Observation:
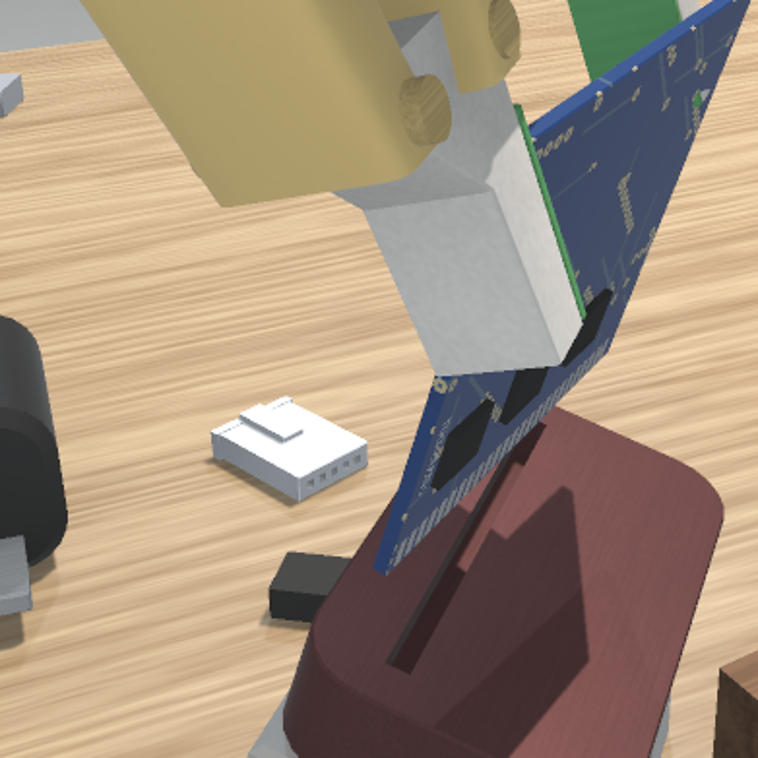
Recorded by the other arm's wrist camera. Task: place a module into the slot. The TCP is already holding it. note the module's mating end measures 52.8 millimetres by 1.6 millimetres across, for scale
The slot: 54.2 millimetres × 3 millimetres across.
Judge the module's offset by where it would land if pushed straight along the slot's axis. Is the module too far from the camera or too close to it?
Too close to the camera, by 3.0 mm.
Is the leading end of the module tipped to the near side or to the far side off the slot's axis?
Far side
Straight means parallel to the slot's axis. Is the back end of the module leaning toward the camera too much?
Yes
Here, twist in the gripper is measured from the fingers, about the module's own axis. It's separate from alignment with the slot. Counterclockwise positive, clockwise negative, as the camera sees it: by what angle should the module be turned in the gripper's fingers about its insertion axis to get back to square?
11°
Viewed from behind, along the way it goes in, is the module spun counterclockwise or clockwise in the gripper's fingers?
clockwise
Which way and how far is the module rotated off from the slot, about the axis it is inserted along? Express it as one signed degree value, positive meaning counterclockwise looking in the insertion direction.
-11°
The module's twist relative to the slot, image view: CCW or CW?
CW
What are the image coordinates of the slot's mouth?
(475, 529)
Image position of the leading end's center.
(503, 448)
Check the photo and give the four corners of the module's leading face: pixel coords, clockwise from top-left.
(375, 565), (594, 349), (605, 355), (388, 574)
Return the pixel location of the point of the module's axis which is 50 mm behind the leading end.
(646, 64)
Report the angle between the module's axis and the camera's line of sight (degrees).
51°
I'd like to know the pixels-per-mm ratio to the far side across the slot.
5.2
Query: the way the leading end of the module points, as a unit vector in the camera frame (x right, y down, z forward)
[-0.26, 0.77, 0.58]
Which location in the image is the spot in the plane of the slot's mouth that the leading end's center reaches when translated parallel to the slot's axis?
(467, 542)
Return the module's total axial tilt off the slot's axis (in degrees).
5°
